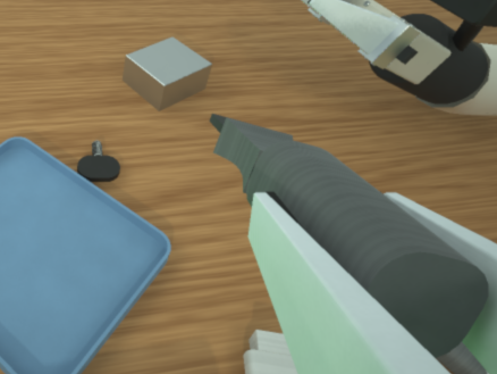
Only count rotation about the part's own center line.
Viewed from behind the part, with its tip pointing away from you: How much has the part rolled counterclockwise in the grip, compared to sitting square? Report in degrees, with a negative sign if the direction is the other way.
-16
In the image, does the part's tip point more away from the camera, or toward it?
away
